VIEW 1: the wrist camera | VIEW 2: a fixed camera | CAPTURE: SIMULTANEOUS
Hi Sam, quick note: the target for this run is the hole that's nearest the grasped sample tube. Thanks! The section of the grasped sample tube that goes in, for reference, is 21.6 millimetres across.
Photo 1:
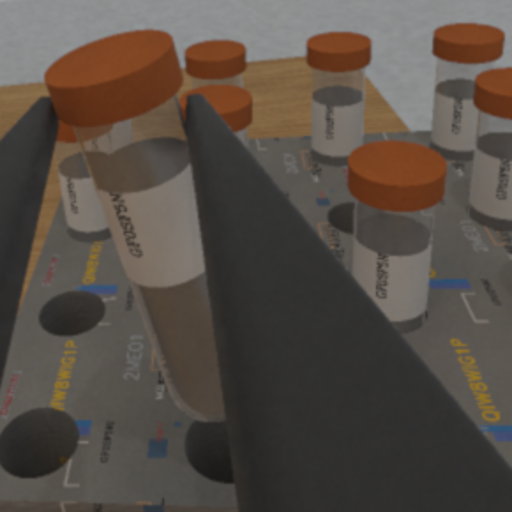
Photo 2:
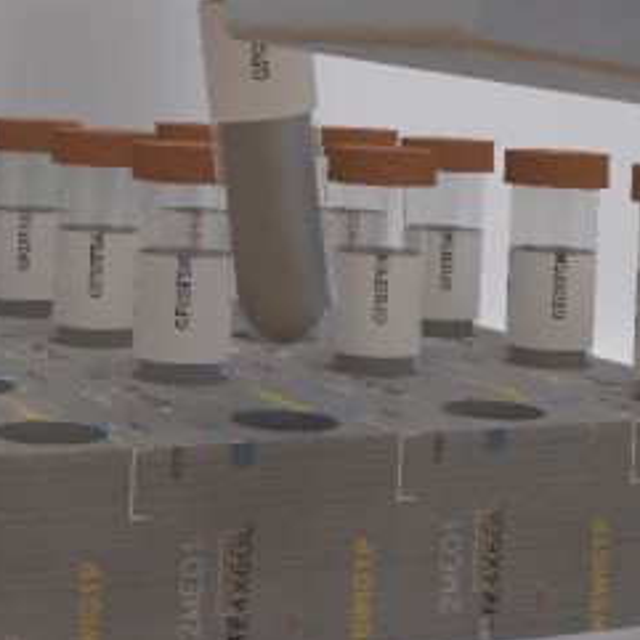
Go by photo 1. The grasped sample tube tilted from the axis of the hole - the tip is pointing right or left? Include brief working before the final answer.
Tip at [220, 404]
50 mm back along its center line: [167, 242]
If it were straight, that would be at [207, 236]
The difference has a component of 40.1 px left
At about 4.61 px/mm, that's 40.1 / 4.61 = 8.7 mm
Its top leans asin(8.7 / 50) = 10° that way, so its tip points right
So: right

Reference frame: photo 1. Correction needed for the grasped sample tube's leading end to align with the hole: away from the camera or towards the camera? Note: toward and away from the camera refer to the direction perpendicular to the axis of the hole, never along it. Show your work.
Photo 1: tip at [220, 404], hole at [227, 444]
Photo 2: tip at [287, 343], hole at [284, 420]
Let g be the gap along the axis, d the offset away from photo 1's camera, and s the offset to the right in photo 1
s ≈ -1.1 mm
In photo 1 it looks 8.8 mm out along the axis: 0.64 g + 0.77 d = 8.8
In photo 2 it looks 15.2 mm out along the axis: 0.98 g + 0.16 d + 0.1 s = 15.2
Solving: g = 15.9 mm, d = -1.8 mm
So: away

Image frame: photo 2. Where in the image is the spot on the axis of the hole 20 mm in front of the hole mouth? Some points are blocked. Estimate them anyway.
[289, 321]

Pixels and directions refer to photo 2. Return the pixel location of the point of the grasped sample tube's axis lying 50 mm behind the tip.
[262, 96]

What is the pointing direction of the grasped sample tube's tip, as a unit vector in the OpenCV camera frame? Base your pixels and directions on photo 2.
[0.10, 0.99, 0.07]

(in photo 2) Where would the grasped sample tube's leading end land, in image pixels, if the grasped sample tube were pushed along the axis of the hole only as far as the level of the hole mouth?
[284, 422]

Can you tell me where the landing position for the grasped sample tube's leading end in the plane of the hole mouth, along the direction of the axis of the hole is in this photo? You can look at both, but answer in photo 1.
[223, 449]

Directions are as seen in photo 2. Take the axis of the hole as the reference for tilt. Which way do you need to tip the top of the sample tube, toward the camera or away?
away

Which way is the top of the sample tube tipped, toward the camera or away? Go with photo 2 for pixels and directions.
toward
